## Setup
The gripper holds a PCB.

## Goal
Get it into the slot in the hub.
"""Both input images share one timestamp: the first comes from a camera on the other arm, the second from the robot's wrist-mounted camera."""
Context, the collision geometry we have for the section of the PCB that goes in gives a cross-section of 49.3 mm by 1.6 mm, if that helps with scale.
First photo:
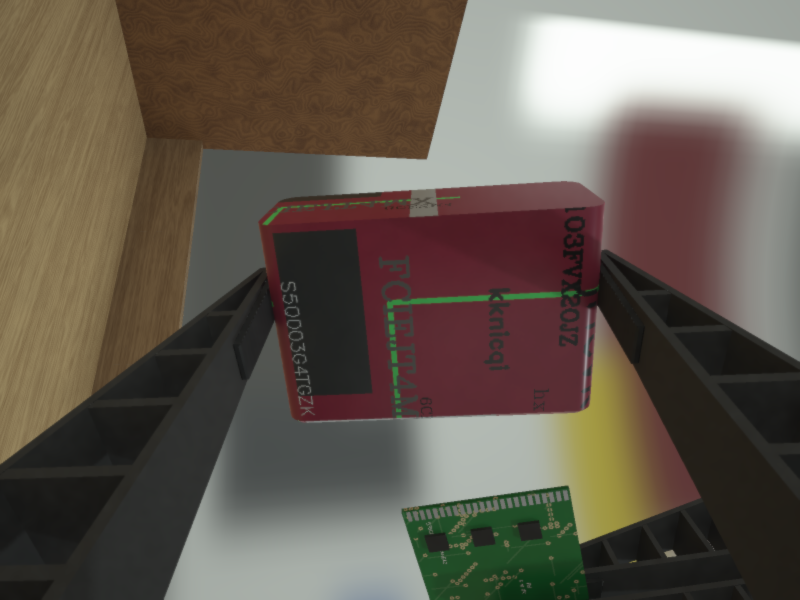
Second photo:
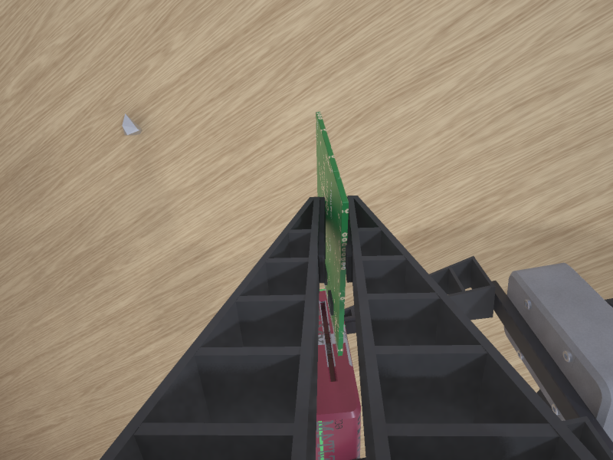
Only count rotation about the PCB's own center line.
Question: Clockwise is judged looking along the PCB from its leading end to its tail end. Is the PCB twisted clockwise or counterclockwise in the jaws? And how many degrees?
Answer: Clockwise, 8°

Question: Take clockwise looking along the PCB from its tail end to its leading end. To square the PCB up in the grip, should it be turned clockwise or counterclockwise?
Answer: Clockwise
